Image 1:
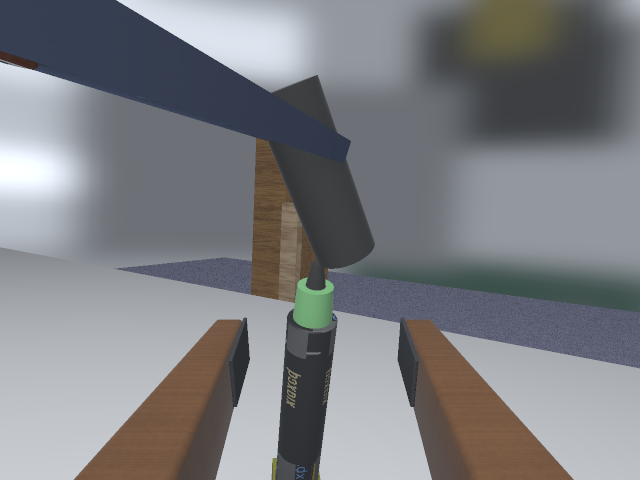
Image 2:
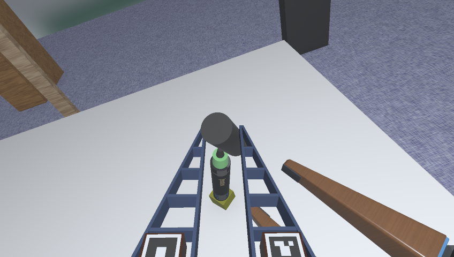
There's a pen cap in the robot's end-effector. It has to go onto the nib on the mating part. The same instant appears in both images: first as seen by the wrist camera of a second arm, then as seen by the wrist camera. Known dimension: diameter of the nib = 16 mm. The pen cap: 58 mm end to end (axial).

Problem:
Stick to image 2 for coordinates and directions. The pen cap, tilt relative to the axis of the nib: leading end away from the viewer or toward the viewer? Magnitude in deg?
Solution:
Away, 21°
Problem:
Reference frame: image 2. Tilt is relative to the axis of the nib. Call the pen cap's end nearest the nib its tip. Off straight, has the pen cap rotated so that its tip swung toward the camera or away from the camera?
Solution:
Away from the camera
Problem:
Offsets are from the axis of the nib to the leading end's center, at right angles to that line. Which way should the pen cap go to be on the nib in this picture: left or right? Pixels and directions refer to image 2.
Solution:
left
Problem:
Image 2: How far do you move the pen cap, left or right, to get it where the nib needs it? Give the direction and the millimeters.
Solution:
14 mm left
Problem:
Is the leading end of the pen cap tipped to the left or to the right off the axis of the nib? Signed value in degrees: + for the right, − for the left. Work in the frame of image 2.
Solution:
15
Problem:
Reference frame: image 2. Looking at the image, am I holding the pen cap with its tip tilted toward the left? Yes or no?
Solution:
No
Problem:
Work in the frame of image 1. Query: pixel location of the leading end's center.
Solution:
(346, 252)
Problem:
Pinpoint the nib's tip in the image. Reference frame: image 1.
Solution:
(317, 263)
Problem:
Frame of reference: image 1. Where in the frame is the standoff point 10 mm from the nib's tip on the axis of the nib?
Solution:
(320, 239)
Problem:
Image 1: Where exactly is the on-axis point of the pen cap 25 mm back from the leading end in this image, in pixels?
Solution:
(321, 187)
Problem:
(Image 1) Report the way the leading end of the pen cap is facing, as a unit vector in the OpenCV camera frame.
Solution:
[0.34, 0.86, 0.37]
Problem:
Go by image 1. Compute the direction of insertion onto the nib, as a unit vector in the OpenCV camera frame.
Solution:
[-0.09, 0.93, 0.36]
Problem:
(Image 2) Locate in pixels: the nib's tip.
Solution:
(220, 149)
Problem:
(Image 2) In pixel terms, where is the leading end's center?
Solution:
(235, 144)
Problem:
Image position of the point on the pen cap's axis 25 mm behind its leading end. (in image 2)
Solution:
(228, 138)
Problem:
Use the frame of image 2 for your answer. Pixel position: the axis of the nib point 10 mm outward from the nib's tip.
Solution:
(219, 143)
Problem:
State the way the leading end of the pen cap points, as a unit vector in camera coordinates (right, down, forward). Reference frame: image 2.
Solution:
[0.26, 0.24, 0.93]
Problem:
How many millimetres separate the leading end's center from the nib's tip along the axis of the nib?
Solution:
10 mm
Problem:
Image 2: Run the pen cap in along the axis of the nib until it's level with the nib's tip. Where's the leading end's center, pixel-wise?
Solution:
(235, 149)
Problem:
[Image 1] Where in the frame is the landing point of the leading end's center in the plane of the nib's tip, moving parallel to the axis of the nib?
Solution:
(342, 277)
